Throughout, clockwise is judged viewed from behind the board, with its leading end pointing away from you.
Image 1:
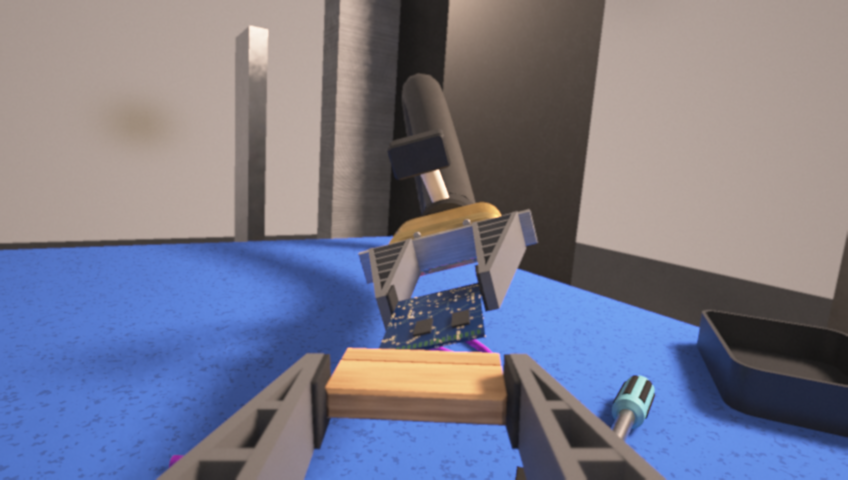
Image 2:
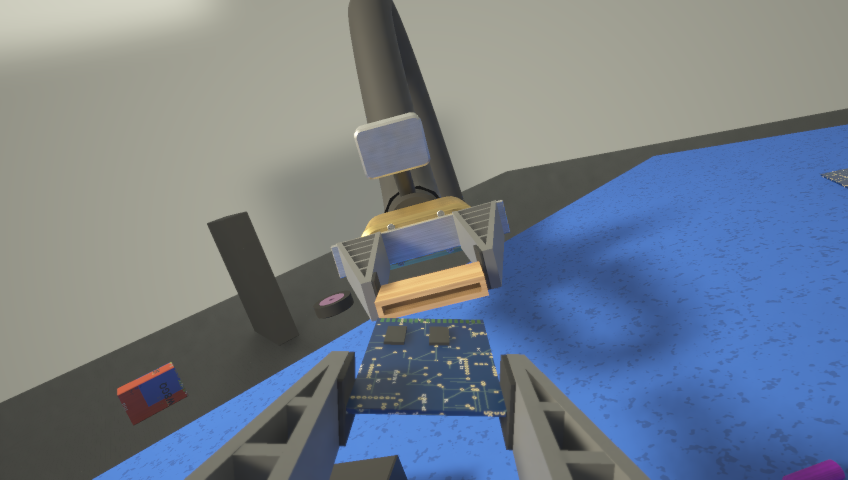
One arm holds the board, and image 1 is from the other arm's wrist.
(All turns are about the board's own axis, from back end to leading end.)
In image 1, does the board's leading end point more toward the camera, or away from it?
Toward
